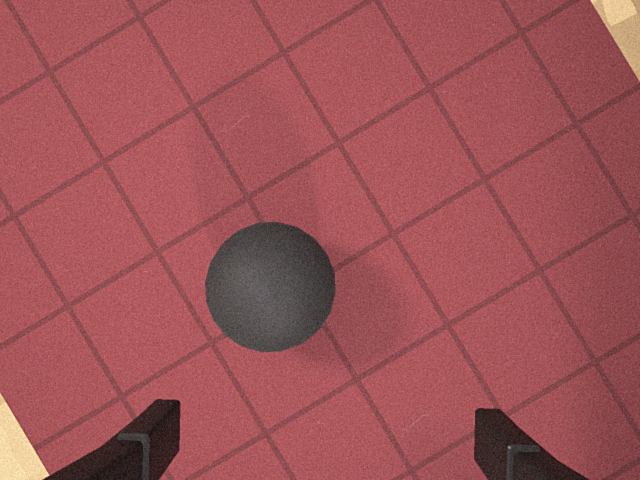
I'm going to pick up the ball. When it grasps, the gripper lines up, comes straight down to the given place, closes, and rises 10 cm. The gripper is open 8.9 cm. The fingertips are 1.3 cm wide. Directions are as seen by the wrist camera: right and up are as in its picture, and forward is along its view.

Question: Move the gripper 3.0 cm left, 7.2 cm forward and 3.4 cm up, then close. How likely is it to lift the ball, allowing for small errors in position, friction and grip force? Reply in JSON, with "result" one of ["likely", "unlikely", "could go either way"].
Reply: {"result": "likely"}

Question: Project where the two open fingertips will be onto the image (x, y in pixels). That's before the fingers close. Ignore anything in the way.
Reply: (163, 287) and (354, 292)

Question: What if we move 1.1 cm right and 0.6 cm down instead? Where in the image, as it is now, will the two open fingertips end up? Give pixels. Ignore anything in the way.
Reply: (216, 447) and (510, 455)

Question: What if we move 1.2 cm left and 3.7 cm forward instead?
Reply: (180, 386) and (410, 392)

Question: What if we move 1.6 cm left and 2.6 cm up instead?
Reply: (128, 340) and (421, 348)

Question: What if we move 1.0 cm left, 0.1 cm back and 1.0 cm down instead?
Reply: (147, 459) and (442, 468)

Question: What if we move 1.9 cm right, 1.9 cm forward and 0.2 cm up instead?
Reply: (251, 396) and (508, 403)

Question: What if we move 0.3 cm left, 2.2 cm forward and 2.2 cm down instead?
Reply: (190, 462) and (442, 470)

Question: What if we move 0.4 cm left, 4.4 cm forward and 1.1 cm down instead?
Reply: (205, 409) and (427, 415)
